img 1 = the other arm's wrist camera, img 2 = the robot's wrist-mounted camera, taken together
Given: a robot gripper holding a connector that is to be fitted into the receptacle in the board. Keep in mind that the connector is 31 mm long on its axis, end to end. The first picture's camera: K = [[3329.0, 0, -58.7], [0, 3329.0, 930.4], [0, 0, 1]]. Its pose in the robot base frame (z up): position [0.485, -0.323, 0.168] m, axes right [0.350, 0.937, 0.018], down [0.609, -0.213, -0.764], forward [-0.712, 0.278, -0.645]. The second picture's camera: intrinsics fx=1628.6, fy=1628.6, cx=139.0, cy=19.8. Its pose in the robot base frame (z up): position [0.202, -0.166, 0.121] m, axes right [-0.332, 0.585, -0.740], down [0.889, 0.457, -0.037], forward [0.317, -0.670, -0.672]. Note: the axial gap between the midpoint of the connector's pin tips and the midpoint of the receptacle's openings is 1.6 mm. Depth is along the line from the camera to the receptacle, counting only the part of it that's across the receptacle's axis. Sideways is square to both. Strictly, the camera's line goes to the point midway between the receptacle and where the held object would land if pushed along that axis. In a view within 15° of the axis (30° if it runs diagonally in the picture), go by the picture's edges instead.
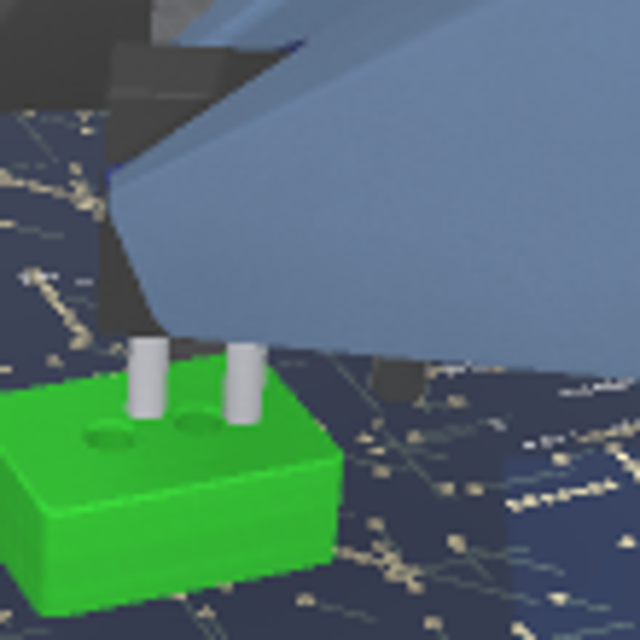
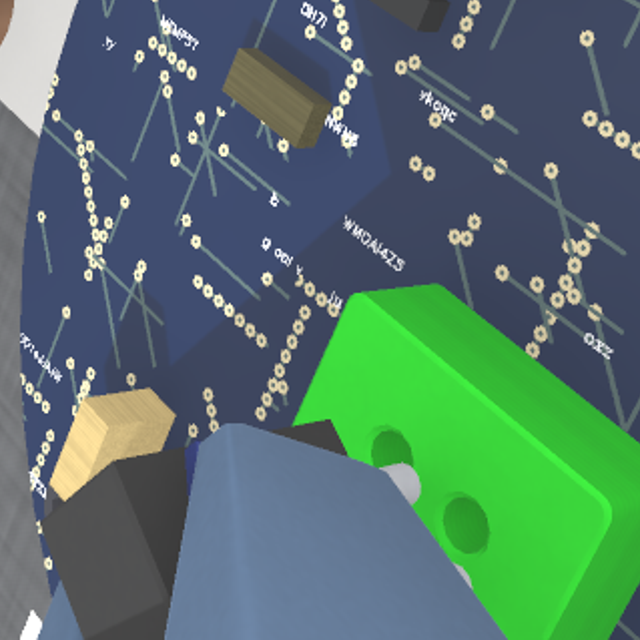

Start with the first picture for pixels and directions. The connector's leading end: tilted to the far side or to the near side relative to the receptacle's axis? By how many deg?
0 degrees
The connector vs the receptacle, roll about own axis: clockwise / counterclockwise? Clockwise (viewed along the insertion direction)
Clockwise
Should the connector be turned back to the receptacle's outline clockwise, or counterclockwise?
counterclockwise
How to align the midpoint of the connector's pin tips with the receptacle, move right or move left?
Left
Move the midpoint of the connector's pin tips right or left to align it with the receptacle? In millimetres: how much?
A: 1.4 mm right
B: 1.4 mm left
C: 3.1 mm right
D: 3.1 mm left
D
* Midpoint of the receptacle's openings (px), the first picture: (155, 427)
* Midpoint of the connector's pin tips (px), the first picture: (193, 412)
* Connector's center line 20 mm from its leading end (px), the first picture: (210, 195)
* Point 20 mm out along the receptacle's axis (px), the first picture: (170, 211)
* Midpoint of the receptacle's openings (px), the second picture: (423, 491)
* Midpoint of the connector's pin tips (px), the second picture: (428, 533)
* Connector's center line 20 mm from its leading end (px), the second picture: (242, 586)
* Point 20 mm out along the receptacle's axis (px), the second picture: (240, 537)
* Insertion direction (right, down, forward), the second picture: [0.74, 0.04, 0.67]
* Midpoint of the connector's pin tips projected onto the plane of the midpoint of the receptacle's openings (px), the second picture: (442, 530)
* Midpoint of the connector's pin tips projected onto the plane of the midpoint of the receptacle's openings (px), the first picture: (192, 429)
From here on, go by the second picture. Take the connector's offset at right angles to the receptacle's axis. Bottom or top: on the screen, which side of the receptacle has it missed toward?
bottom
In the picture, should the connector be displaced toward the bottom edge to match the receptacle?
No
